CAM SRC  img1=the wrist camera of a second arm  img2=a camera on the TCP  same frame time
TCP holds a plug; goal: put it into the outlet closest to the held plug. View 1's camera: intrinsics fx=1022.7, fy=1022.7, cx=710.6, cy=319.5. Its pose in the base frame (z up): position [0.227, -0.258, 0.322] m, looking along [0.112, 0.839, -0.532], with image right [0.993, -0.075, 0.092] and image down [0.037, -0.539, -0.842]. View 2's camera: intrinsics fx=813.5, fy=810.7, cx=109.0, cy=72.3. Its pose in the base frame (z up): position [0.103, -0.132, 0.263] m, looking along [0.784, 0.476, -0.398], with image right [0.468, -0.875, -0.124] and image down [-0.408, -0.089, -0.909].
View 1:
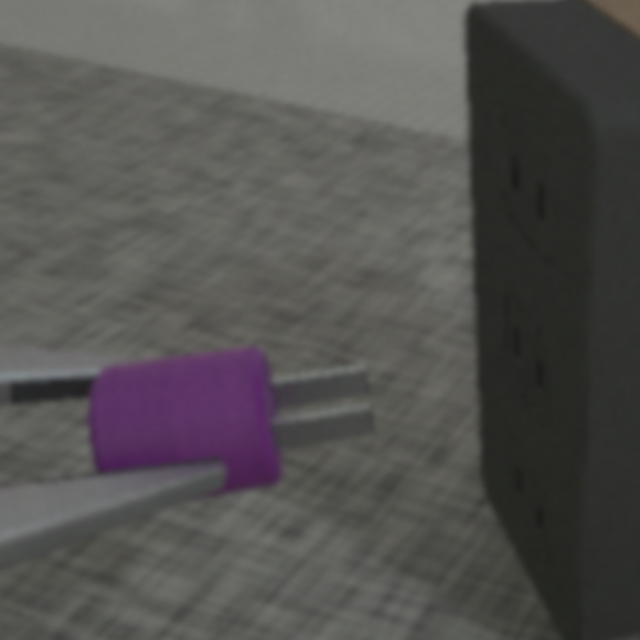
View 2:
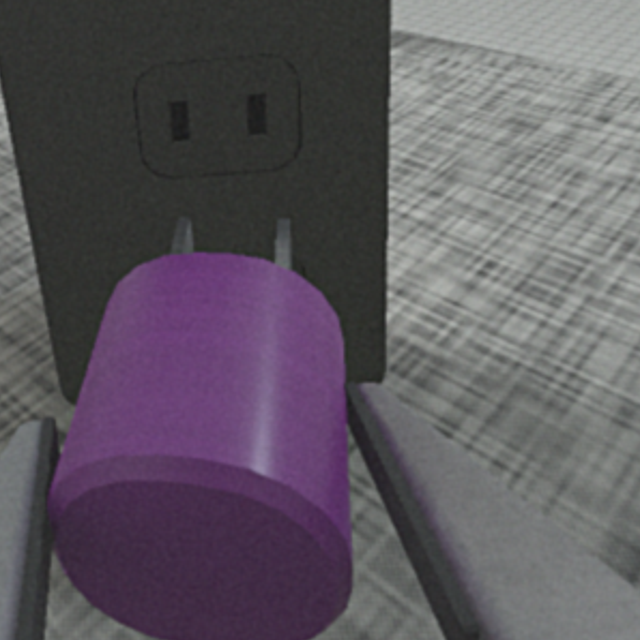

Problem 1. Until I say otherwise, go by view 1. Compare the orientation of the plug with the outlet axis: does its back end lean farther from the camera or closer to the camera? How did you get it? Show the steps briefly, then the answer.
If it were straight, the plug would be seen about 82° from end-on
It's seen about 91° from end-on
Its back end leans 91 - 82 = 9° farther from the camera, so its leading end points closer to the camera
Answer: Farther
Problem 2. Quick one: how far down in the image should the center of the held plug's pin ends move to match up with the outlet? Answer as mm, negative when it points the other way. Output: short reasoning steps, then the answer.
Leading end at (370, 398), outlet at (528, 359)
Gap along the axis ≈ 31.6 mm
Pushed straight in, it lands at (527, 363)
Its miss has a component of 3.3 px down in the image
Scale that way ≈ 4.88 px/mm
Offset = 3.3 / 4.88 = 0.7 mm
Answer: -0.7
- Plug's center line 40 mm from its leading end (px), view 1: (137, 435)
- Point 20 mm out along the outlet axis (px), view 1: (431, 381)
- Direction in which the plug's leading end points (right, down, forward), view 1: [0.94, -0.14, 0.31]
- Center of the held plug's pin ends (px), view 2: (235, 236)
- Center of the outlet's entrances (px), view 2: (218, 119)
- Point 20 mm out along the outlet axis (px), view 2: (227, 183)
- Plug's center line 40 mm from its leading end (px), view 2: (198, 519)
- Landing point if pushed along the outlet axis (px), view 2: (218, 124)
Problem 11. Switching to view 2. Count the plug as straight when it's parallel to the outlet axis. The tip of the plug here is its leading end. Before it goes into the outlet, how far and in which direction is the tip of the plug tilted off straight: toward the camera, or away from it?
2° toward the camera
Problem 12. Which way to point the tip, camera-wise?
Away from the camera.
